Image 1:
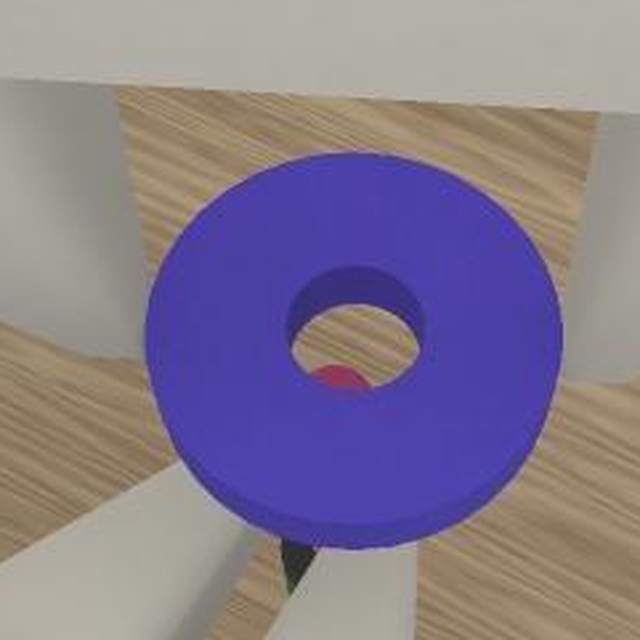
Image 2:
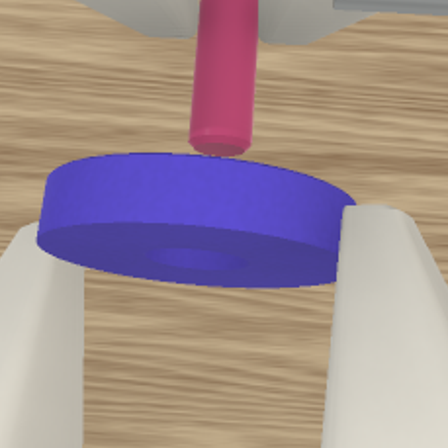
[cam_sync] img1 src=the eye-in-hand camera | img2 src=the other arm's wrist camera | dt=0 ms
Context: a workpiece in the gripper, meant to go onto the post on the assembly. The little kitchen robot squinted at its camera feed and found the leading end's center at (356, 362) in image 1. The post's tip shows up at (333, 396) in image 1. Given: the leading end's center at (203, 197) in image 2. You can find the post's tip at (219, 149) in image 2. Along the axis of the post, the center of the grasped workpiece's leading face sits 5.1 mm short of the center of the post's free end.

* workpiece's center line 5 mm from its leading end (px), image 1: (355, 336)
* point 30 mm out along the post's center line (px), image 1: (320, 208)
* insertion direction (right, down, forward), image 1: [-0.04, 0.45, 0.89]
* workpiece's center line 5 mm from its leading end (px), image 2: (198, 242)
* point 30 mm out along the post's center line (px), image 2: (198, 438)
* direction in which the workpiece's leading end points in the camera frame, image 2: [0.07, -0.92, 0.39]
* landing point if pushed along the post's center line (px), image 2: (207, 153)
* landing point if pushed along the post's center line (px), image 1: (357, 388)
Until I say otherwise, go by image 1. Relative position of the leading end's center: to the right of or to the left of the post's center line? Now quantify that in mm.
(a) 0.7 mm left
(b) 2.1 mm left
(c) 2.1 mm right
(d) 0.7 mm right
c
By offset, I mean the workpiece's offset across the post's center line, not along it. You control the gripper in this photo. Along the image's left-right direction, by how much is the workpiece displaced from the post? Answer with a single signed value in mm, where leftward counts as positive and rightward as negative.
-2.1 mm
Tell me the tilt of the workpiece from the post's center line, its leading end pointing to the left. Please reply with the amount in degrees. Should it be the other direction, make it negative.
+0.6
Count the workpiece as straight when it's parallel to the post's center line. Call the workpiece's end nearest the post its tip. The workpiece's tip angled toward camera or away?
away
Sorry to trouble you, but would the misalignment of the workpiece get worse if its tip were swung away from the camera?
Yes
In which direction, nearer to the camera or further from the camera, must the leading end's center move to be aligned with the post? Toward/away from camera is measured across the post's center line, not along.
nearer
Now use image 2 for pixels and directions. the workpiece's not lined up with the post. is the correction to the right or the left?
to the right
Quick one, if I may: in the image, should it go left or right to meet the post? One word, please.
right
